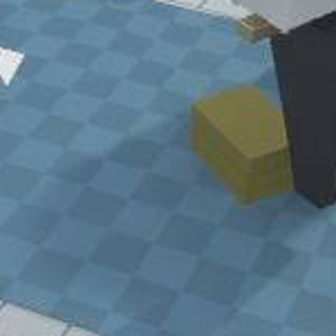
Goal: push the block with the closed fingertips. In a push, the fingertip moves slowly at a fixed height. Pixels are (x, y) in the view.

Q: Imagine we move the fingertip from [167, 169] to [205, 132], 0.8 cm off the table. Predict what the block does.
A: It slides, and turns clockwise by about 35° (seen from above).
